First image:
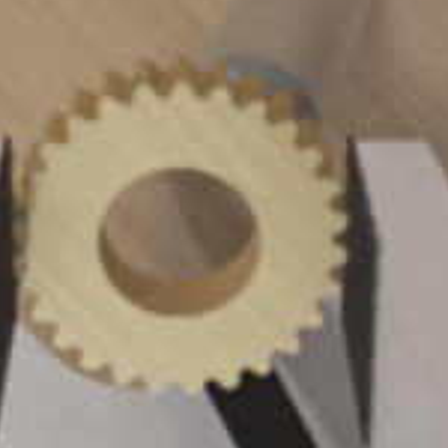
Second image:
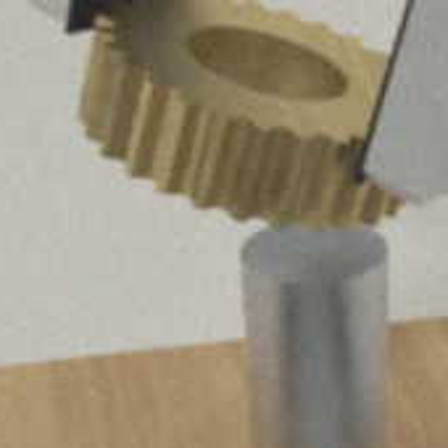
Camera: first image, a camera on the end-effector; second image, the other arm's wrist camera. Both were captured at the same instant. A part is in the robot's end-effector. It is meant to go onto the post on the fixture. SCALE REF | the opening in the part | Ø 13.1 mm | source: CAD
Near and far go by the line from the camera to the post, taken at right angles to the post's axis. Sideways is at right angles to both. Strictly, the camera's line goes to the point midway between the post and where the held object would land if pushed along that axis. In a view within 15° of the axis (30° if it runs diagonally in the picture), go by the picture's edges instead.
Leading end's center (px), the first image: (179, 209)
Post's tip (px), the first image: (247, 119)
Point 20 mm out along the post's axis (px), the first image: (190, 241)
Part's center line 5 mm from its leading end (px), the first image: (179, 232)
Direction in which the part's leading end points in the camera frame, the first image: [0.00, -0.39, 0.92]
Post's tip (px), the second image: (313, 249)
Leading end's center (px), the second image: (244, 150)
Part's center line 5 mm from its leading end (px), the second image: (260, 91)
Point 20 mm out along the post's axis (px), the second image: (305, 8)
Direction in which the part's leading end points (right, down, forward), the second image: [-0.26, 0.78, 0.57]
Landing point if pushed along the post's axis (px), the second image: (250, 258)
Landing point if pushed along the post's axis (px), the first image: (205, 154)

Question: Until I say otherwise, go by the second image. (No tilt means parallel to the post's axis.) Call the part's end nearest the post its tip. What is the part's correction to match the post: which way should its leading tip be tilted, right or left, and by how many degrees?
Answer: Right, 17 degrees

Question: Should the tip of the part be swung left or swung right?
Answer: It should be swung right.

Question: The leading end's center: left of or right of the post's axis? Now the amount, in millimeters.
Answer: Left, 5 mm

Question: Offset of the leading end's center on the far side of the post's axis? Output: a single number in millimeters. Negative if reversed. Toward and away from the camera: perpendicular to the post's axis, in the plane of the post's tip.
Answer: -1

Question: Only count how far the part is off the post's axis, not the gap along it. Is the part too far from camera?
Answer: No
